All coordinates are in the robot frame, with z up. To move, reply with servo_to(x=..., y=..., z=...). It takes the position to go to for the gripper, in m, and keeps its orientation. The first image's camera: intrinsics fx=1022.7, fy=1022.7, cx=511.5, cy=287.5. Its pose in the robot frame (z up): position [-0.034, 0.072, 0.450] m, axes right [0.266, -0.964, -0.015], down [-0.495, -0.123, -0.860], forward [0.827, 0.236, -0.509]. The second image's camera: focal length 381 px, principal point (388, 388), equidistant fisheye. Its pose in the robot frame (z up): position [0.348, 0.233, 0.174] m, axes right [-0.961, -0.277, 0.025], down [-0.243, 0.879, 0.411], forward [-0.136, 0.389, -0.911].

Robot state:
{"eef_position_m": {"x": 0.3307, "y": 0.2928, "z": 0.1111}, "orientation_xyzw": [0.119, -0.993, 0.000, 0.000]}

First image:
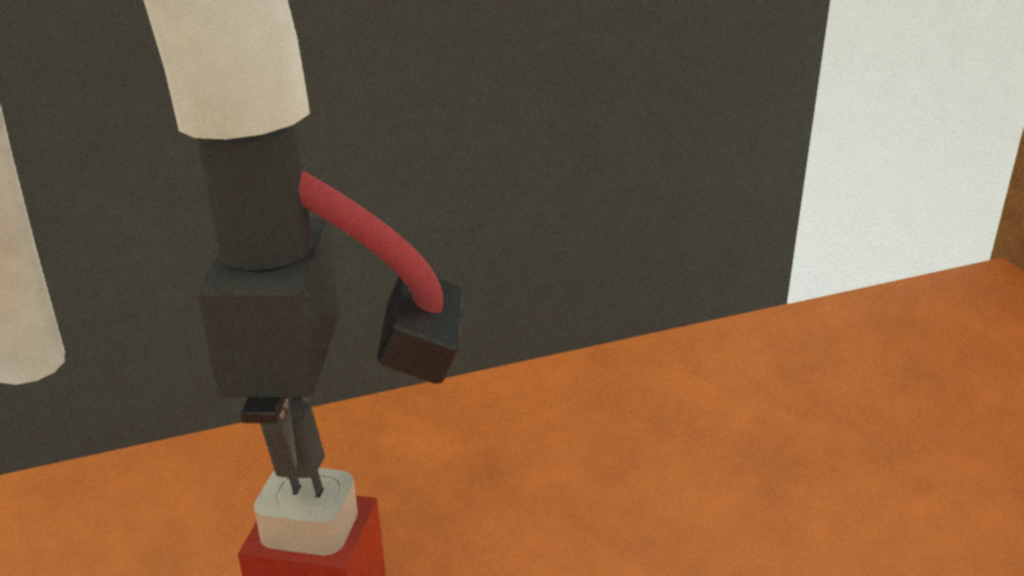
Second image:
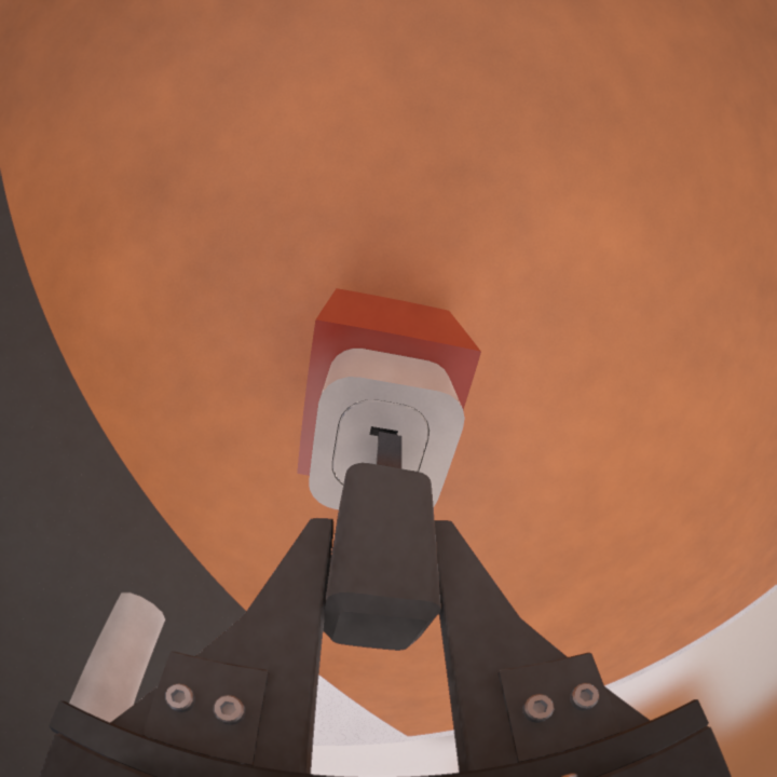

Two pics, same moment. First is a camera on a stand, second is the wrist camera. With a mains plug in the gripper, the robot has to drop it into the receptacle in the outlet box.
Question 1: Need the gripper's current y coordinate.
0.2928
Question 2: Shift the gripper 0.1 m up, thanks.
servo_to(x=0.3307, y=0.2928, z=0.2111)
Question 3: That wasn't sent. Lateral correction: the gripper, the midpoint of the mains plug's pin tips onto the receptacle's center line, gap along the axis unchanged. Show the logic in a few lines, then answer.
Now at {"x": 0.3307, "y": 0.2928, "z": 0.1111}
Move by {"x": 0.0014, "y": 0.0009, "z": 0.0000}
x: 0.3307 + 0.0014 = 0.3321
y: 0.2928 + 0.0009 = 0.2937
z: 0.1111 + 0.0000 = 0.1111
Answer: servo_to(x=0.3321, y=0.2937, z=0.1111)
